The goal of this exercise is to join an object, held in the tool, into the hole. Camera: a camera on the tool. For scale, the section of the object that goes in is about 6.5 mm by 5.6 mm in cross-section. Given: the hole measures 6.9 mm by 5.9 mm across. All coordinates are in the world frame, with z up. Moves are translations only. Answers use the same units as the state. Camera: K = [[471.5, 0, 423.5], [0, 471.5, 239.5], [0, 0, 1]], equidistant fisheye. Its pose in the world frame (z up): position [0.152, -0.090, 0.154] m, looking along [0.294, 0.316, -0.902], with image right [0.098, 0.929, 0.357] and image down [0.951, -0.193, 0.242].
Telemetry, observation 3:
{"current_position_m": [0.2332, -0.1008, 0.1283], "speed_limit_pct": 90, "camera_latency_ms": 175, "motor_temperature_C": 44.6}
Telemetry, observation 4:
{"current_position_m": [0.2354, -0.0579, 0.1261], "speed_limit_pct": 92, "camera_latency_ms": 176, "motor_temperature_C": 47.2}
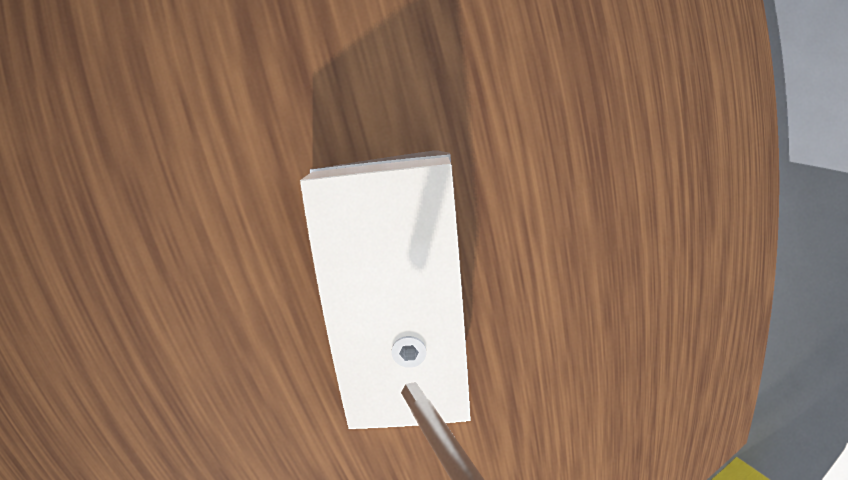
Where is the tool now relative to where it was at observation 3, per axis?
[0.0022, 0.0429, -0.0022]
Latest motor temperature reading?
47.2 C
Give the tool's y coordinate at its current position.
-0.0579
